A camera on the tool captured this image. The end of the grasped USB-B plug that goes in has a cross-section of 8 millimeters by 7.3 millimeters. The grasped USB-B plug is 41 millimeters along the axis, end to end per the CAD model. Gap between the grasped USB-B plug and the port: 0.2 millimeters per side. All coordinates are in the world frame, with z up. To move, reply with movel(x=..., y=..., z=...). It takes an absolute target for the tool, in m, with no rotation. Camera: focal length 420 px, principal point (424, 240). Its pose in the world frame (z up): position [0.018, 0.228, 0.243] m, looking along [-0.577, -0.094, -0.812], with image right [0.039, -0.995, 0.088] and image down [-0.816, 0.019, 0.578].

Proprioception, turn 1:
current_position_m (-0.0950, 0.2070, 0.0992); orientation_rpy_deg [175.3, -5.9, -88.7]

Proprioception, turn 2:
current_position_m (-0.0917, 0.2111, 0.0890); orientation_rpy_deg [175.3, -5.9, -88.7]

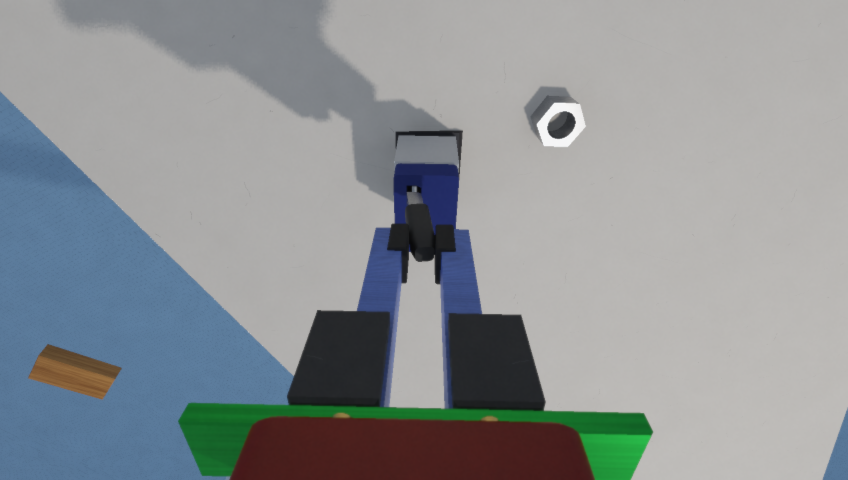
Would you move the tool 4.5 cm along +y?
movel(x=-0.0917, y=0.2561, z=0.0890)
